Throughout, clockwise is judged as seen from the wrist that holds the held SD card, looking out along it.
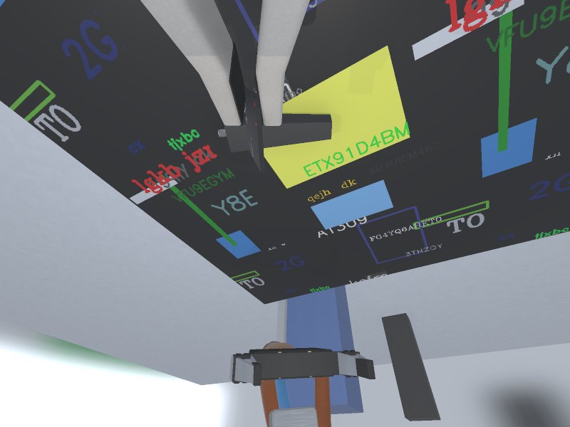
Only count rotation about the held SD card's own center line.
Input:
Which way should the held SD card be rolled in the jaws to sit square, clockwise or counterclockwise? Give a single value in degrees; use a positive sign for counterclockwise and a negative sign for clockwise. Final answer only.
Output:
-21

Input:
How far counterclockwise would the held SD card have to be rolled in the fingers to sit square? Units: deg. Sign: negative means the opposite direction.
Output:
-21
